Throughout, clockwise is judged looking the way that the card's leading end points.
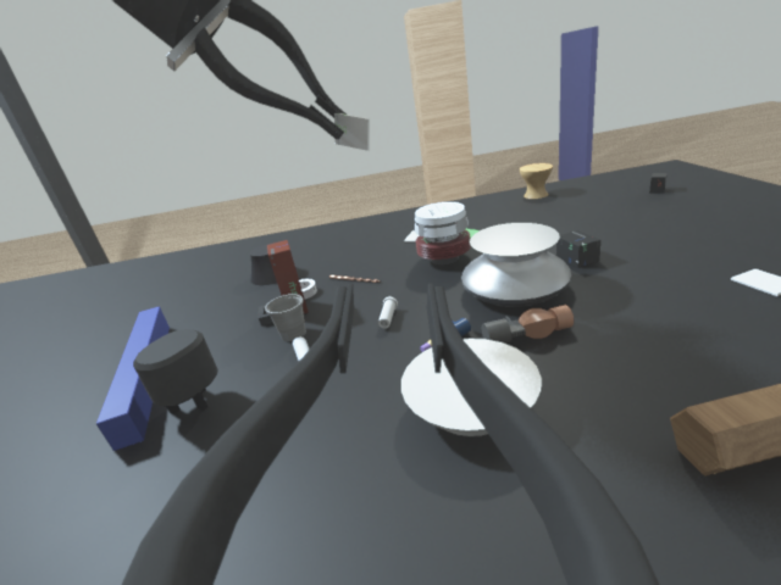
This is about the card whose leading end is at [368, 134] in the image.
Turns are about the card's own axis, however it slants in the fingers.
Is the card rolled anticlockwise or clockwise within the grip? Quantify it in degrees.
32° anticlockwise
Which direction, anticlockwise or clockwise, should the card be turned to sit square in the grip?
Clockwise
